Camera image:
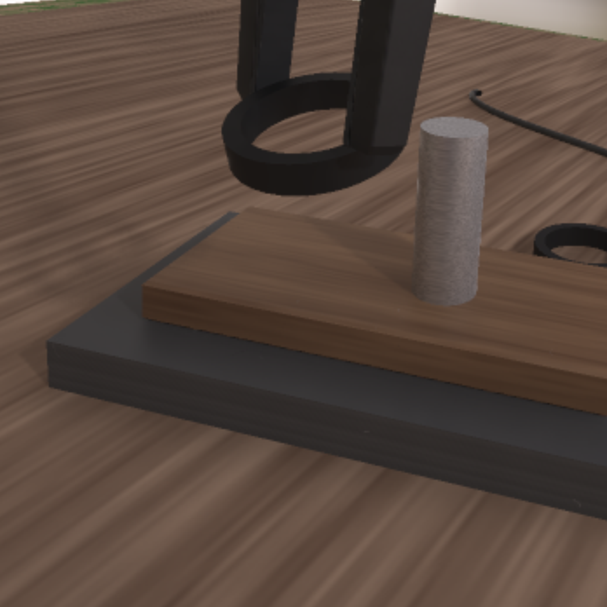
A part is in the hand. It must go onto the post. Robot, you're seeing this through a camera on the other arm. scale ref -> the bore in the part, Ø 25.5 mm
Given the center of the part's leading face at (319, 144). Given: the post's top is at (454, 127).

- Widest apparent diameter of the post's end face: 68 px
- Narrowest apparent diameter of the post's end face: 20 px
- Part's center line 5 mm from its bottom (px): (315, 120)
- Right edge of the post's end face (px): (488, 128)
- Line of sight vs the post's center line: 73°
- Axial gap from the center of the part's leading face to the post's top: 5.5 mm
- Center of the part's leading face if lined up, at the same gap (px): (456, 103)
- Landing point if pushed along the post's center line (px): (318, 173)
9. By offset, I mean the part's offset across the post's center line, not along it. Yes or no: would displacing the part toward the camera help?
No
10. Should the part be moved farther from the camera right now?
Yes
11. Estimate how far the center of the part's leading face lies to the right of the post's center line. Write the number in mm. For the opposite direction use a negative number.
-26.5
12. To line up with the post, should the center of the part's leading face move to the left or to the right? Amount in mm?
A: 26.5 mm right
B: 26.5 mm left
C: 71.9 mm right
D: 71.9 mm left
A
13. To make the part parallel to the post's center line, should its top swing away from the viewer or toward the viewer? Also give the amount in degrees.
13° away
